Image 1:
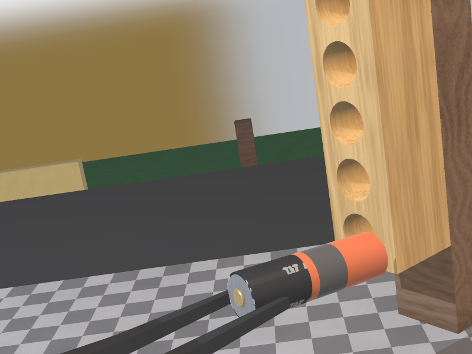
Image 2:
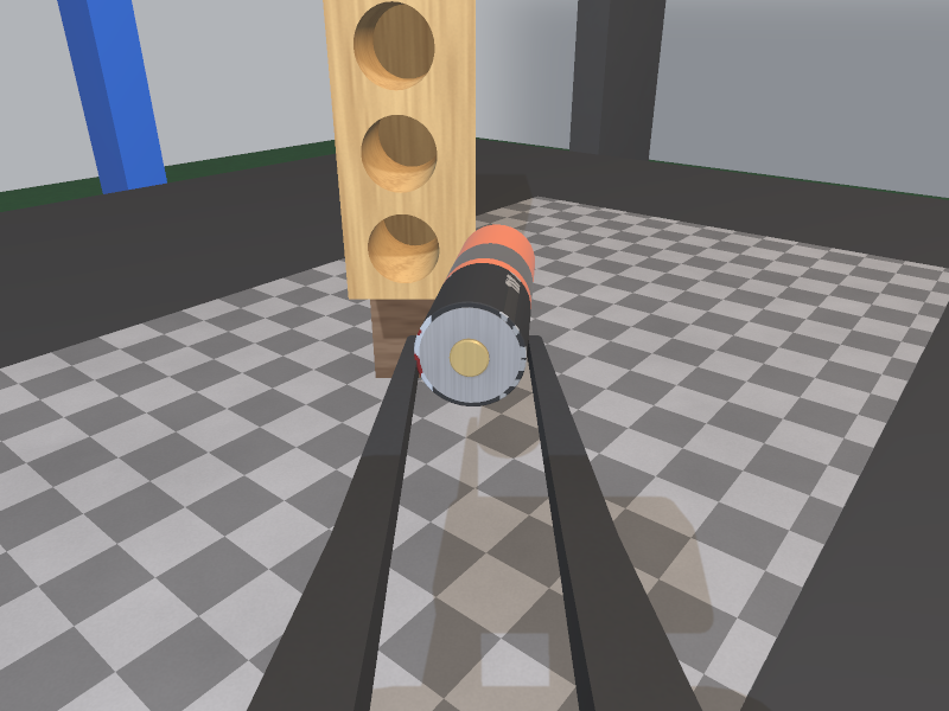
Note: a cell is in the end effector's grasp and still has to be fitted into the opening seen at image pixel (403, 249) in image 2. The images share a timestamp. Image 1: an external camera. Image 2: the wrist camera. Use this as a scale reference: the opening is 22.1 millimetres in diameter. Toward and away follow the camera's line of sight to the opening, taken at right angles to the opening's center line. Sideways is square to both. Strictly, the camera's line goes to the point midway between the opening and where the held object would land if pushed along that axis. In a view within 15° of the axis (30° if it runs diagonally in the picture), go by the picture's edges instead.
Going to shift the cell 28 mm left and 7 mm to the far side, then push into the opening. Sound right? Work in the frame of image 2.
No. Swing the cell's tail end 6 degrees right and 3 degrees to the far side, pivoting on its tip. Then make that move, and push it straight in.
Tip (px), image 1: (372, 254)
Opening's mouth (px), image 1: (359, 234)
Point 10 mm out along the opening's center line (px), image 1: (345, 241)
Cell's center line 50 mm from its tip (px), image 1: (281, 284)
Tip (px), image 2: (497, 261)
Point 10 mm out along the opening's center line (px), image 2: (400, 259)
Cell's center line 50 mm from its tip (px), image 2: (480, 320)
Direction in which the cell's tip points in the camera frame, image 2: [0.10, -0.37, 0.92]
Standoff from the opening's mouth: 22 mm
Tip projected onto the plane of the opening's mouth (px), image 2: (495, 239)
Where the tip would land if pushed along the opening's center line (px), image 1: (403, 238)
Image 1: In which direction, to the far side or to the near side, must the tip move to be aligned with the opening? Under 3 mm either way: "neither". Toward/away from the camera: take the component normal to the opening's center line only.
Far side
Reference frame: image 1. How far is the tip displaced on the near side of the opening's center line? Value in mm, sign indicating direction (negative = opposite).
26
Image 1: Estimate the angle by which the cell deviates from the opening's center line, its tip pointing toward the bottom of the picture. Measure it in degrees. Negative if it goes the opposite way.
6
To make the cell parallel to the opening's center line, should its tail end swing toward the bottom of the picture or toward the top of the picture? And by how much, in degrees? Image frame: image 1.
Down, 6 degrees
